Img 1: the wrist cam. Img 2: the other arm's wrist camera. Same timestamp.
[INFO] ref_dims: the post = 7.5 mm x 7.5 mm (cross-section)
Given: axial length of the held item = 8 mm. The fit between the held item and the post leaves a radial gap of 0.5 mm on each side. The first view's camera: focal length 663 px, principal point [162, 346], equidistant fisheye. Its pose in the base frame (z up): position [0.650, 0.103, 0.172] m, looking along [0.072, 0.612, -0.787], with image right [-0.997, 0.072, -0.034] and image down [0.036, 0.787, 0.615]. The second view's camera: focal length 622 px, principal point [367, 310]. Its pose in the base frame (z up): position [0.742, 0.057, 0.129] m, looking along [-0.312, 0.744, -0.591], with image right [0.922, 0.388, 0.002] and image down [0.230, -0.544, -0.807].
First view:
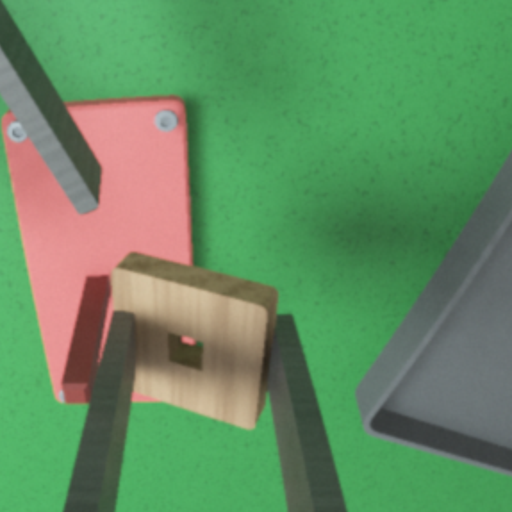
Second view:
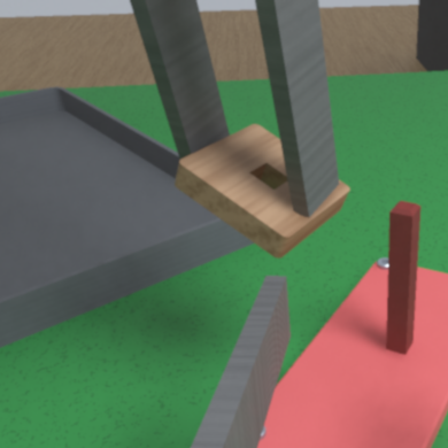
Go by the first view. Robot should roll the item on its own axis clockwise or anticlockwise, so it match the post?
anticlockwise
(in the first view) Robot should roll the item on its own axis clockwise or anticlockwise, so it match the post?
anticlockwise
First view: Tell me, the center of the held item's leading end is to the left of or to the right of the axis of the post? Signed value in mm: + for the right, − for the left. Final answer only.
28.6
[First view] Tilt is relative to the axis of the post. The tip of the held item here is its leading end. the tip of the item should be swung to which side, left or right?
left
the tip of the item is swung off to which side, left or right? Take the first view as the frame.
right
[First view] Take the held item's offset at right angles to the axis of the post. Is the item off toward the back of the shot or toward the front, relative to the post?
Toward the front
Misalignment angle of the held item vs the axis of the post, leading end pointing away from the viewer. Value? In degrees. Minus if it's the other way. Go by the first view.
-5.0
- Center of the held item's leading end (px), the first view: [199, 331]
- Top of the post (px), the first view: [75, 397]
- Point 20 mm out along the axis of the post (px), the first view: [65, 451]
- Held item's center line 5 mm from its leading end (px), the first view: [190, 344]
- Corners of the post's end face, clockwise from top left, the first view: [65, 390], [83, 389], [86, 403], [68, 404]
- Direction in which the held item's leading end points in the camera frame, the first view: [0.44, -0.58, 0.69]
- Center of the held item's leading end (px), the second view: [262, 197]
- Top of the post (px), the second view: [405, 205]
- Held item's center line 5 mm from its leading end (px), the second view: [267, 184]
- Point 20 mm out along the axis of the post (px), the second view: [408, 142]
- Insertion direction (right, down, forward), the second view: [0.00, 0.81, 0.59]
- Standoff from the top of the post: 7.7 mm
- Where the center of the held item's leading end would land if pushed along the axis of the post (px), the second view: [265, 222]
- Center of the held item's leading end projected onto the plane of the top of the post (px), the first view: [199, 312]
